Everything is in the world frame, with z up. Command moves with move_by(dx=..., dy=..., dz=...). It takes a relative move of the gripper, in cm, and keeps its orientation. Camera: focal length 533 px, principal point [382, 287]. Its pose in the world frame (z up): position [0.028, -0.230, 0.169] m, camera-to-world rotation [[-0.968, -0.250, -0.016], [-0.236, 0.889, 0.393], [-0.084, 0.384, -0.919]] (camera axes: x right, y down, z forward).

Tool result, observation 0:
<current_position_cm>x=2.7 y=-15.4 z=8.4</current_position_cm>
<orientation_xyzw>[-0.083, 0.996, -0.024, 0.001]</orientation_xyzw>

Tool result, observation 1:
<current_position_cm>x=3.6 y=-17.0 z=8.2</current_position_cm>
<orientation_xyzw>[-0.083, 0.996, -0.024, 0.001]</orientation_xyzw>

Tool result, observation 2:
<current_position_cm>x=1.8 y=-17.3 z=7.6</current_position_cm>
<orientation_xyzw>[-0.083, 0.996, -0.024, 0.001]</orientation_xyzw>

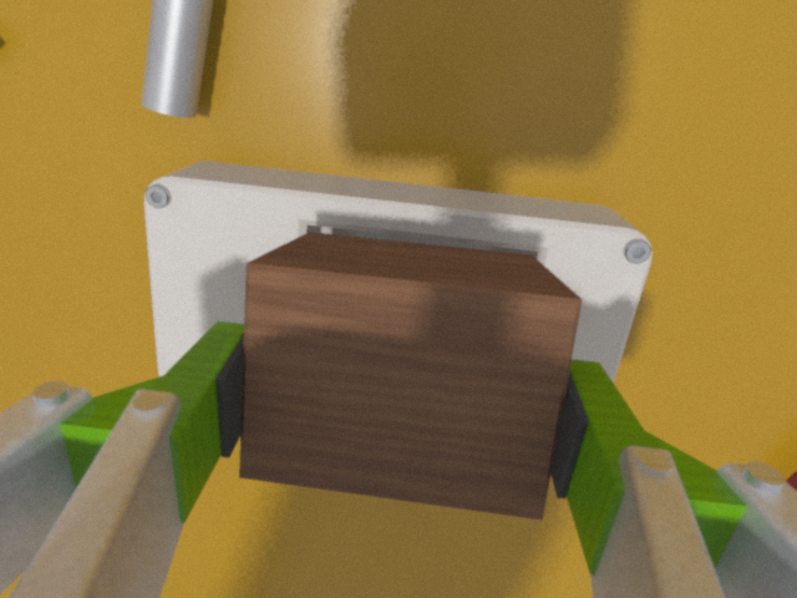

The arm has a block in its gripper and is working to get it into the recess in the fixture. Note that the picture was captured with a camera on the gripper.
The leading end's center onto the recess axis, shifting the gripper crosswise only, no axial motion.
move_by(dx=-0.1, dy=0.5, dz=0.0)
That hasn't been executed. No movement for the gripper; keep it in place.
move_by(dx=0.0, dy=0.0, dz=0.0)
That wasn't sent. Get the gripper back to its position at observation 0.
move_by(dx=0.9, dy=1.9, dz=0.8)
